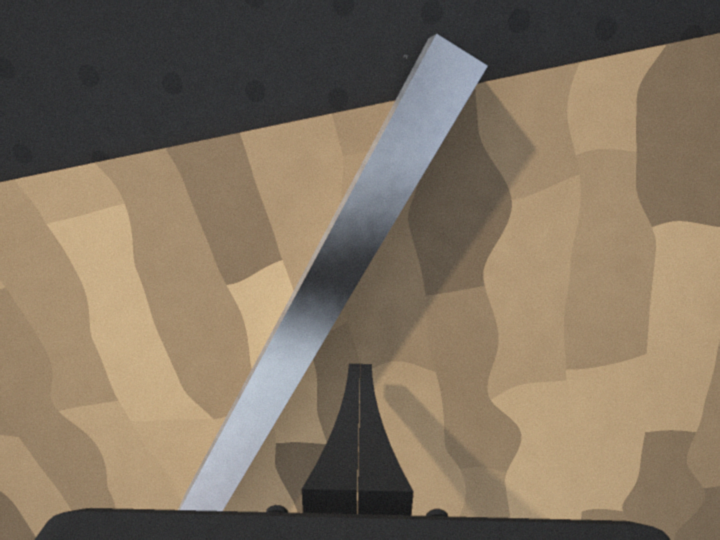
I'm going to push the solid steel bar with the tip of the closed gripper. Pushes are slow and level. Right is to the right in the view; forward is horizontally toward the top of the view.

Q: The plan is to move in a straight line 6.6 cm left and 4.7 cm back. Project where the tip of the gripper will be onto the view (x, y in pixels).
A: [203, 459]

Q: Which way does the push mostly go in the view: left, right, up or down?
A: left

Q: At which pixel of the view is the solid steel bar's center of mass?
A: [295, 338]

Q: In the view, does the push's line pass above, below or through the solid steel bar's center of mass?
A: Below it

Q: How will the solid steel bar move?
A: It slides, and turns clockwise by about 10° (seen from above).
